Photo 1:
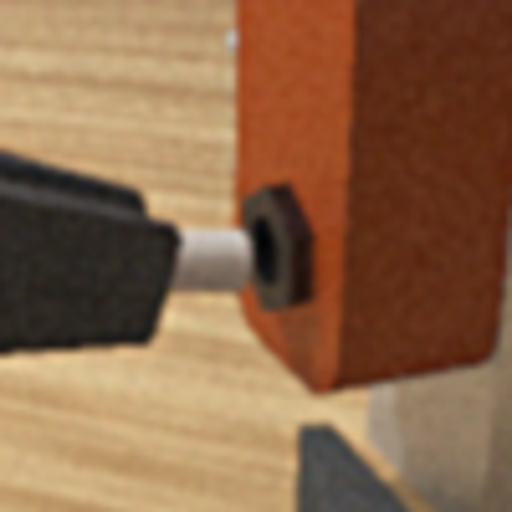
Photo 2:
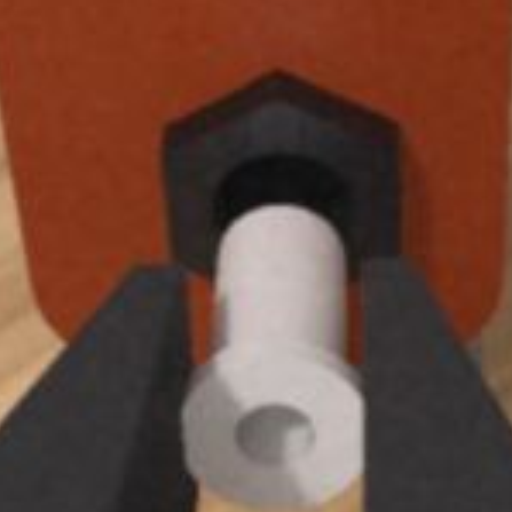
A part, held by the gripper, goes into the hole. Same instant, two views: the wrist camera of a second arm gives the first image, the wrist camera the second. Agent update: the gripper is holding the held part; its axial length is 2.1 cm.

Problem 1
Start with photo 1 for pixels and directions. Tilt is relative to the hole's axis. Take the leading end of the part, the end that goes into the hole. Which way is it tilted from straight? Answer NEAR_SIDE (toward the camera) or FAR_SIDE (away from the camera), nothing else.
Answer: FAR_SIDE
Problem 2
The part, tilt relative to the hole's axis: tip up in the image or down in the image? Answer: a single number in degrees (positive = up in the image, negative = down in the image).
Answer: -8
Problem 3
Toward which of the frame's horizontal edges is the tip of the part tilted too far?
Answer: Toward the bottom edge
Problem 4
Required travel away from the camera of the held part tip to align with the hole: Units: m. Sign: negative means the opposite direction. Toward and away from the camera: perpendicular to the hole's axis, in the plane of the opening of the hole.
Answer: -0.0005
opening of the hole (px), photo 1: [264, 250]
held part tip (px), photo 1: [236, 261]
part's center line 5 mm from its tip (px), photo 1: [204, 261]
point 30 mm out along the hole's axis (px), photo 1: [58, 281]
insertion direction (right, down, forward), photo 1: [0.93, -0.19, 0.32]
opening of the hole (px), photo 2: [283, 211]
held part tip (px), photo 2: [281, 260]
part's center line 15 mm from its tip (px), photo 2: [277, 381]
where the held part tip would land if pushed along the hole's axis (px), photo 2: [283, 223]
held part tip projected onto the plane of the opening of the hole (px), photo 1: [264, 257]
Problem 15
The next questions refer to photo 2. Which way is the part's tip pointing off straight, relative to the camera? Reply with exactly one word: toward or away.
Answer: away
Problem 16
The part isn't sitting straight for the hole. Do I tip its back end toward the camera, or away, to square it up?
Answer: Away
